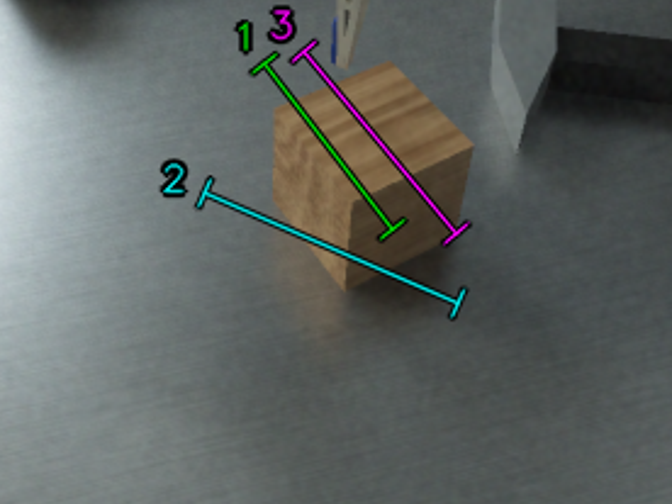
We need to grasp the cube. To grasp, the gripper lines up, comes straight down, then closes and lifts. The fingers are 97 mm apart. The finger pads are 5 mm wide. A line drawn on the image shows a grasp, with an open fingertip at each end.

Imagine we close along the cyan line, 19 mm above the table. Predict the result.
It slips out as the fingers close.
